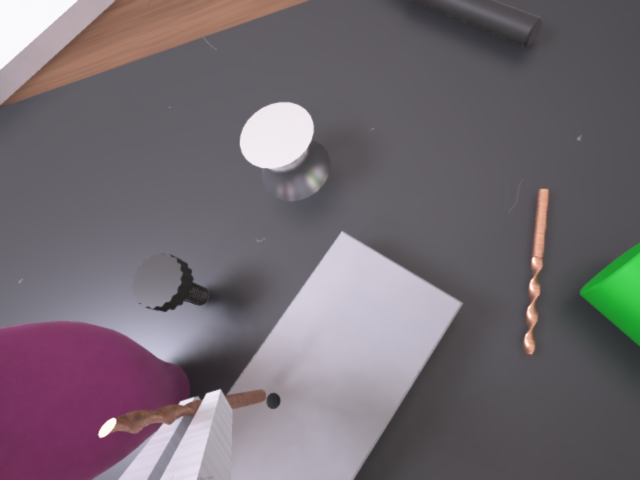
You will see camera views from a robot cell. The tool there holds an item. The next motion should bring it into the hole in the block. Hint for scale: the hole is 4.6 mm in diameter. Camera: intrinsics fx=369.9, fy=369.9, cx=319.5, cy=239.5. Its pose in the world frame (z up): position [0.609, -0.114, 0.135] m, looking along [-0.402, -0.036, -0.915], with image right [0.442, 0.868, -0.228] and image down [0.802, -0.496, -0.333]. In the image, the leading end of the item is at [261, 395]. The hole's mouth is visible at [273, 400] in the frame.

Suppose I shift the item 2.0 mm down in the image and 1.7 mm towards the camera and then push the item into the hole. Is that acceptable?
No. Tilt the item's back end 2° towards the camera, pivoting on its leading end. Then make that move, and guide it straight in.
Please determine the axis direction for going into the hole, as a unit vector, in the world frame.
[0.00, 0.00, -1.00]
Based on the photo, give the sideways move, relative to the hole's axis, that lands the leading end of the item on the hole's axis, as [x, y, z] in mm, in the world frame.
[2.4, 1.0, 0.0]
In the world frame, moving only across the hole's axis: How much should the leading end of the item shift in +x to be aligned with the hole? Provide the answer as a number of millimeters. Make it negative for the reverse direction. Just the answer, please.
2.4
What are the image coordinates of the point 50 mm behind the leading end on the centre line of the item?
[142, 420]
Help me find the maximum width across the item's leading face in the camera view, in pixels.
13 px
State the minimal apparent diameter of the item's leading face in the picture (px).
11 px
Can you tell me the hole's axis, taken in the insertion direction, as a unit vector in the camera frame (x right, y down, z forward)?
[0.23, 0.33, 0.91]
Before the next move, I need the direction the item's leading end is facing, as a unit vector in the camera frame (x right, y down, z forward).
[0.26, 0.30, 0.92]
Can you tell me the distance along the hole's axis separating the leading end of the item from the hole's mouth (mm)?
5.4 mm
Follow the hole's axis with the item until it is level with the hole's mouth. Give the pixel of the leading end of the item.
[267, 394]
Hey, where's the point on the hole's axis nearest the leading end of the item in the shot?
[267, 402]
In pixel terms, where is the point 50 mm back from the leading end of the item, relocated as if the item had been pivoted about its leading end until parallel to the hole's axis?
[152, 410]
